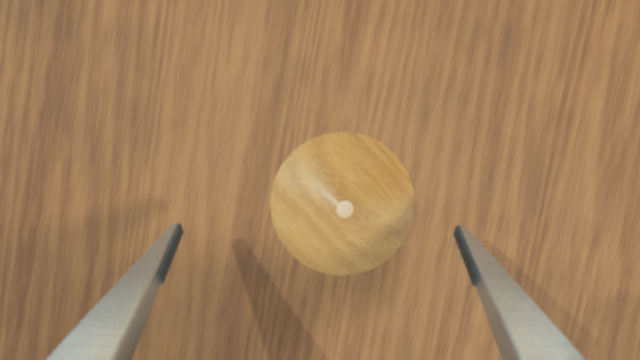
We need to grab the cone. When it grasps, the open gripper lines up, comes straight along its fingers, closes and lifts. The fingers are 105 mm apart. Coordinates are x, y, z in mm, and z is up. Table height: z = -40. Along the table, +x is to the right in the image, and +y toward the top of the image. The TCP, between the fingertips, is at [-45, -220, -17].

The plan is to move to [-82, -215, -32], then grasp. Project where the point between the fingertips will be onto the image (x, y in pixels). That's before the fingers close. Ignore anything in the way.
[231, 208]

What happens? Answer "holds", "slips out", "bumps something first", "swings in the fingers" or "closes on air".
bumps something first

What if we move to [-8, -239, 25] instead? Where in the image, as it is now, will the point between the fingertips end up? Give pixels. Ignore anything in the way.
[450, 322]

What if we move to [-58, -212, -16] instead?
[283, 206]

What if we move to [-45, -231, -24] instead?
[318, 251]
